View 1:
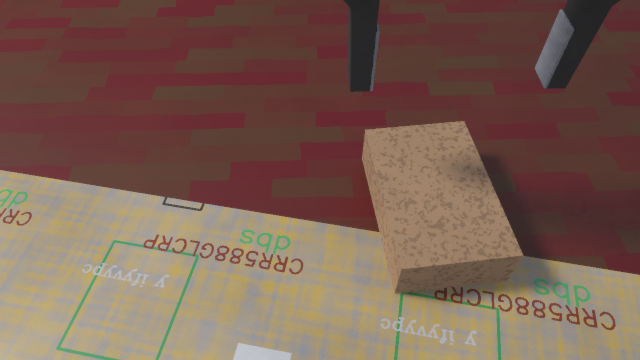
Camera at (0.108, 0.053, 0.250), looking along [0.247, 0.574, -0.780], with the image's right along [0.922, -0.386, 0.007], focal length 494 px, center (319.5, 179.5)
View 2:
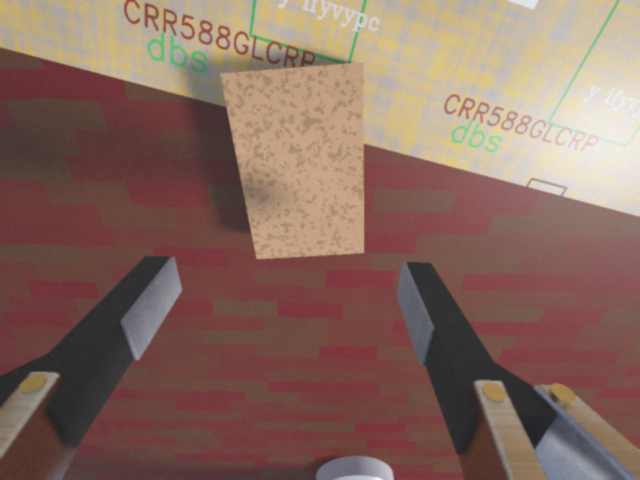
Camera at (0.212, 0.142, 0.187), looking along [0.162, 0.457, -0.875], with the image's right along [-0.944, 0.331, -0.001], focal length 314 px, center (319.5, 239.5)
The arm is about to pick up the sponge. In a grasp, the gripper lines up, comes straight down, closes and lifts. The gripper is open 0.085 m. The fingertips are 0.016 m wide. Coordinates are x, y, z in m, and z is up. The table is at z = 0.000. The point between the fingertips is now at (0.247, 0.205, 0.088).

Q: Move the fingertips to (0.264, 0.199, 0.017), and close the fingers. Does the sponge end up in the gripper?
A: No
